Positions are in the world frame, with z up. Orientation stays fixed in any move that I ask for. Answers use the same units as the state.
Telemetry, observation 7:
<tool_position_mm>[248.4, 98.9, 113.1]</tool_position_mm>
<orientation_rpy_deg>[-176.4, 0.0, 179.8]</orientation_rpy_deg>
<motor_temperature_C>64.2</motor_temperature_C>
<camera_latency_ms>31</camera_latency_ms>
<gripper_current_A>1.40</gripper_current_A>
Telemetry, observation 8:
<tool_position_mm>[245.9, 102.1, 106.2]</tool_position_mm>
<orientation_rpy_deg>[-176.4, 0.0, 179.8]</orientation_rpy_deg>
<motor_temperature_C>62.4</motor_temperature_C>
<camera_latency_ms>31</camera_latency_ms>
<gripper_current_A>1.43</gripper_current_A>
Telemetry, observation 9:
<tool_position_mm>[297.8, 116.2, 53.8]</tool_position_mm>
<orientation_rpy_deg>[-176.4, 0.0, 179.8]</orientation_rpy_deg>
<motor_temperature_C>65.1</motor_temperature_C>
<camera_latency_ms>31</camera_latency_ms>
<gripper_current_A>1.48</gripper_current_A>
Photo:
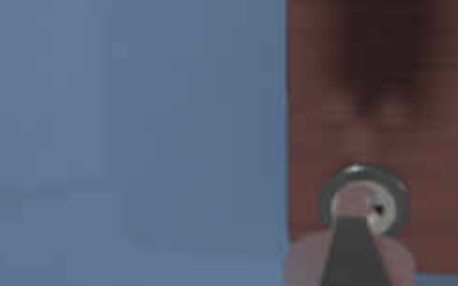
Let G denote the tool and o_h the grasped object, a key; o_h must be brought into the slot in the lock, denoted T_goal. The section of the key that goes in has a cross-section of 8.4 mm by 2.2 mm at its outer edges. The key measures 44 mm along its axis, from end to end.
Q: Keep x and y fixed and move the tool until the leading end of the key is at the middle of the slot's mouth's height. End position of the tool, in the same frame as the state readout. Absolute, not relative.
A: [297.8, 116.2, 50.0]

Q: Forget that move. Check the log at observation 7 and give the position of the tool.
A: [248.4, 98.9, 113.1]

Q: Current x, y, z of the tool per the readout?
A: [297.8, 116.2, 53.8]

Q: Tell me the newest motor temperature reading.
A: 65.1 C
